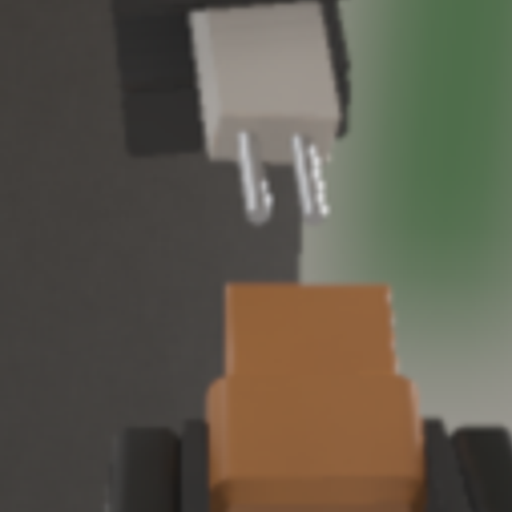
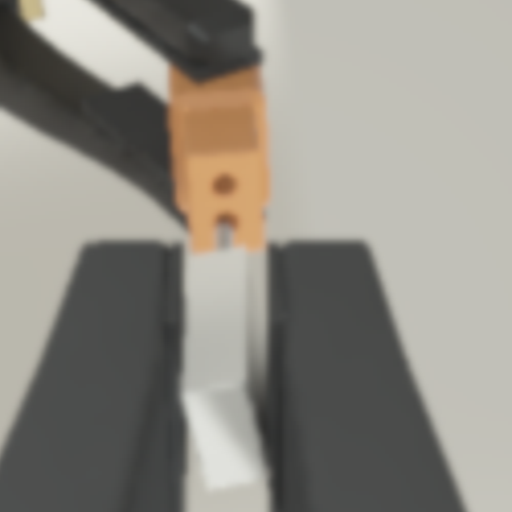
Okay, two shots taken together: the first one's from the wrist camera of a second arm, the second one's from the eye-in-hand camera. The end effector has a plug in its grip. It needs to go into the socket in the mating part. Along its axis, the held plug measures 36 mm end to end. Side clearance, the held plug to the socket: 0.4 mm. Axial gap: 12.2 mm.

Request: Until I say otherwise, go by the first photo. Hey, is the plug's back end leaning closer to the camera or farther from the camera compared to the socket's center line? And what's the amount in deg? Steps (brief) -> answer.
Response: Leading end at (286, 216)
20 mm back along its center line: (262, 63)
If it were straight, that would be at (280, 71)
The difference has a component of 9.3 px closer to the camera
At about 8.36 px/mm, that's 9.3 / 8.36 = 1.1 mm
Its back end leans asin(1.1 / 20) = 3° that way, so its leading end points farther from the camera
So: Closer, 3 degrees
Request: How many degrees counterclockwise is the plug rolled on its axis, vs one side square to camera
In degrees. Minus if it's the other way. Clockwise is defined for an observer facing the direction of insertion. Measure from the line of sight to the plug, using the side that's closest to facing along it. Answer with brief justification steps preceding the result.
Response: Across its leading end, its midline runs from (248, 214) to (324, 218)
Square to the camera, that would run from (248, 223) to (325, 210)
So it's rolled about 17° counterclockwise
So: 17
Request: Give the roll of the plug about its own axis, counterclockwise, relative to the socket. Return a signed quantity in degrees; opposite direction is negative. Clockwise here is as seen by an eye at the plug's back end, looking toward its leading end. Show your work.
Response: Across its leading end, its midline runs from (248, 214) to (324, 218)
Matched to the socket, that would run from (247, 219) to (325, 214)
So it's rolled about 9° counterclockwise
So: 9
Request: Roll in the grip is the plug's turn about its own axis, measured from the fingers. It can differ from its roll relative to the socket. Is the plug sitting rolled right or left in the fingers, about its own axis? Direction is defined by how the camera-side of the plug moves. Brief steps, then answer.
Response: Across its leading end, its midline runs from (248, 214) to (324, 218)
Square in the fingers, that would run from (247, 220) to (325, 213)
So it's rolled about 12° right
So: Right
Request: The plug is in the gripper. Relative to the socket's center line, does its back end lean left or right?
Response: Left
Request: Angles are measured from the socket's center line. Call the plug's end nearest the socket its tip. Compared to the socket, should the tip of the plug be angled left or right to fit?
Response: Left.
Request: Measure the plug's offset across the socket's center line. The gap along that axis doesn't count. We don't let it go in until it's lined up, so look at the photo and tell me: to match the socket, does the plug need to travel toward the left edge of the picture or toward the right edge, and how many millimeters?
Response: Toward the right edge, 1.2 mm
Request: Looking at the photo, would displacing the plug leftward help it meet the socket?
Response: No
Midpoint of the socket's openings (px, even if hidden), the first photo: (305, 317)
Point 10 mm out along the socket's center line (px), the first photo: (301, 235)
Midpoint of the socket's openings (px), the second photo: (225, 204)
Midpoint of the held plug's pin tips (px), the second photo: (228, 252)
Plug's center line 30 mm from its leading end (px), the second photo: (226, 400)
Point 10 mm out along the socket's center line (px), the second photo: (229, 251)
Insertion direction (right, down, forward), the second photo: [-0.05, -0.60, 0.80]
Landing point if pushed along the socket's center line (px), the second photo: (223, 195)
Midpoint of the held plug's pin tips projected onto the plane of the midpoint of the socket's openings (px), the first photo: (291, 315)
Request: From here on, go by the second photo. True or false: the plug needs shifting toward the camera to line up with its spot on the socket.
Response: False
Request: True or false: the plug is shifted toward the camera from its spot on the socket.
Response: True
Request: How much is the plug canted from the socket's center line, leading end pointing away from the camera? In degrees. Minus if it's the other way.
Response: 5
